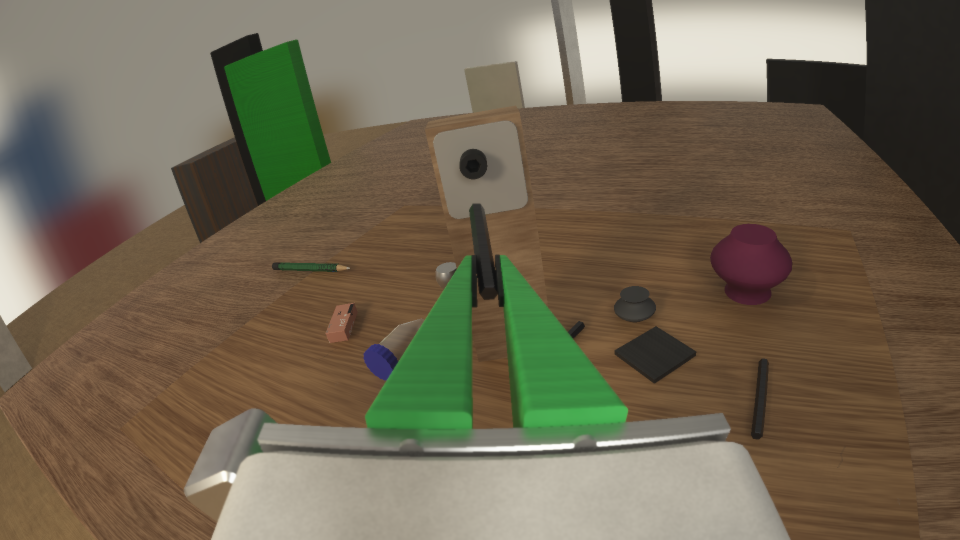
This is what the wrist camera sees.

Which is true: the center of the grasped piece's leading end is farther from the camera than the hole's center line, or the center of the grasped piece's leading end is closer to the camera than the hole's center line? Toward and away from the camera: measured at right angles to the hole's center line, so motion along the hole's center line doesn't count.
farther

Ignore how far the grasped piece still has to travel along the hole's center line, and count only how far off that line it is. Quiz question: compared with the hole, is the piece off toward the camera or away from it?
Away from it

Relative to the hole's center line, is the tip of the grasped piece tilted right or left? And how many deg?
left, 3.2 degrees

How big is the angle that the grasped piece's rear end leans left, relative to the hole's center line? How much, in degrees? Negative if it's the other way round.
-3.2

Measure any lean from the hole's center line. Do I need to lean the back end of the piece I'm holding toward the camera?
Yes.

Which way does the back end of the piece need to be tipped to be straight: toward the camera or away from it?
The back end needs to be tipped toward the camera.

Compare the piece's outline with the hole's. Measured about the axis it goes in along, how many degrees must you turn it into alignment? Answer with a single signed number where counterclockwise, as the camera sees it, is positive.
+10.0 degrees

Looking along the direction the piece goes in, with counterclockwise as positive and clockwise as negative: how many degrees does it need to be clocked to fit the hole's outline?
10.0°

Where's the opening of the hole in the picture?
(473, 166)

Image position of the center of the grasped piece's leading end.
(476, 209)

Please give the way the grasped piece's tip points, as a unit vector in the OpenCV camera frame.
[-0.07, -0.58, 0.81]

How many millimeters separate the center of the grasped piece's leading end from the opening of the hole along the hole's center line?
43.6 mm

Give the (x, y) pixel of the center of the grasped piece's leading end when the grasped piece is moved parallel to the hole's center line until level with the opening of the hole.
(475, 179)
